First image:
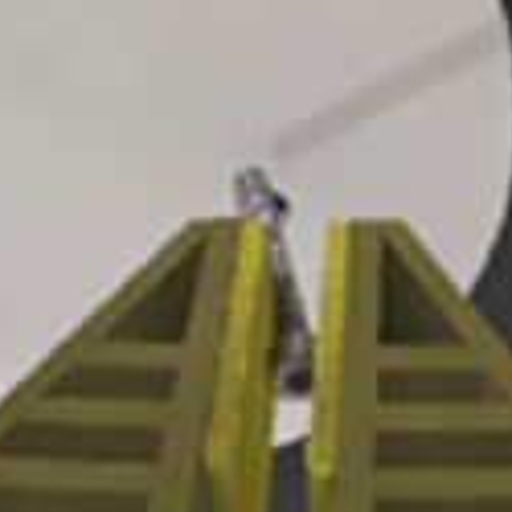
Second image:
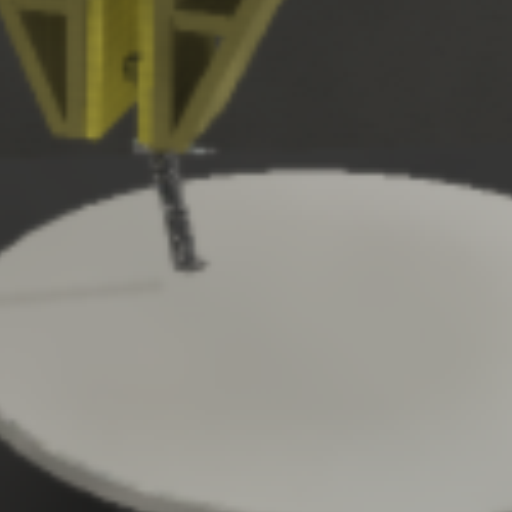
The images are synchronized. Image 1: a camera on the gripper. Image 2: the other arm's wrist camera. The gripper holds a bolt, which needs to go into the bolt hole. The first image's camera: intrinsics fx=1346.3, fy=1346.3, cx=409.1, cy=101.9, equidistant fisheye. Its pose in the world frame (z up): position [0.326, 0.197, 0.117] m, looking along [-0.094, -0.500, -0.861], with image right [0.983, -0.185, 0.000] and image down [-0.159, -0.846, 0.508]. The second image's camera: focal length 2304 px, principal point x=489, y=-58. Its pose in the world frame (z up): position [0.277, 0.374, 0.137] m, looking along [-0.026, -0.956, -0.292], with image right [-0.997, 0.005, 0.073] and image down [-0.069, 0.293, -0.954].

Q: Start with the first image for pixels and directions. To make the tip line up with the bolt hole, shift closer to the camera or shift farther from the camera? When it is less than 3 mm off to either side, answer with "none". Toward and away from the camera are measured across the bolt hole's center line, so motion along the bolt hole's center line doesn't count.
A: farther

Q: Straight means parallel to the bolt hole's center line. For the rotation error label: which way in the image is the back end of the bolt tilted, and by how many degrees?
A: Right, 14°

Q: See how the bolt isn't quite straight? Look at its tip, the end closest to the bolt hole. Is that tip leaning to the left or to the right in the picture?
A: Left
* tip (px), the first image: x=249, y=181
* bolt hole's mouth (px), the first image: x=267, y=210
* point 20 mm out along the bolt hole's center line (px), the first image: x=243, y=365
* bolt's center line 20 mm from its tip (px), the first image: x=290, y=336
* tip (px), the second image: x=185, y=264
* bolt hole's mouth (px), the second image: x=188, y=264
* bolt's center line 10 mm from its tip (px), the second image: x=168, y=180
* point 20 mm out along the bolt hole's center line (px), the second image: x=194, y=100
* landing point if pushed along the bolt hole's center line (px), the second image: x=185, y=281
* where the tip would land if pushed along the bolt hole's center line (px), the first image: x=252, y=167

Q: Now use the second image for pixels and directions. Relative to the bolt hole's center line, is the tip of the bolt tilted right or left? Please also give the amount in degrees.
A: right, 13°

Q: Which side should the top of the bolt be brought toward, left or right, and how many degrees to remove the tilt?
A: Right, 13°

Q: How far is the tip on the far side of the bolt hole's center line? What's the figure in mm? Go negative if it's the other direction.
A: -5

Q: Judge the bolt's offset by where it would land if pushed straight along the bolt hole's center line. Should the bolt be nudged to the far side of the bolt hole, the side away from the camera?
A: Yes
